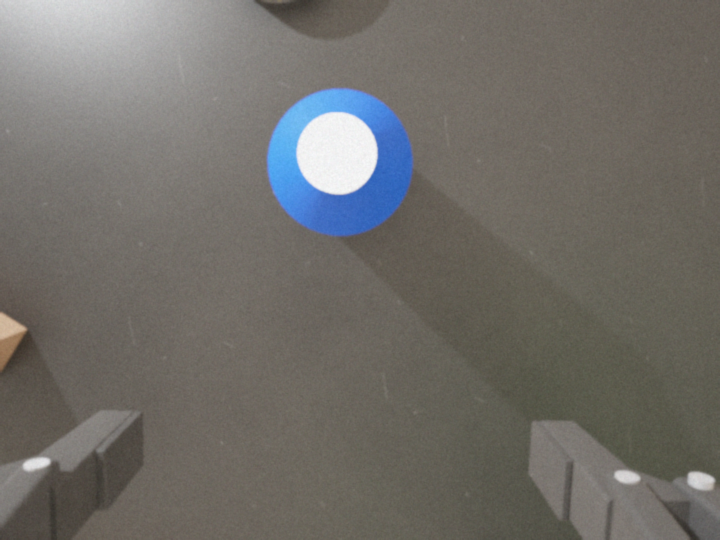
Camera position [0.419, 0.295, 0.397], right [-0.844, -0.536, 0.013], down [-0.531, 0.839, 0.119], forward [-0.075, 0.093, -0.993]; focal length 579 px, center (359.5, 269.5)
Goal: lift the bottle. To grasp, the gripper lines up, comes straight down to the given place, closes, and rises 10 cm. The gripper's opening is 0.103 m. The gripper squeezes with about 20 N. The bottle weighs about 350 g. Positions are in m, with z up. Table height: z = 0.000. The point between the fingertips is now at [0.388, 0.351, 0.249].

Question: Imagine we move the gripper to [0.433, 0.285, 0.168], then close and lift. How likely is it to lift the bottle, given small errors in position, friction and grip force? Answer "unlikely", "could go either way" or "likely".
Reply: likely
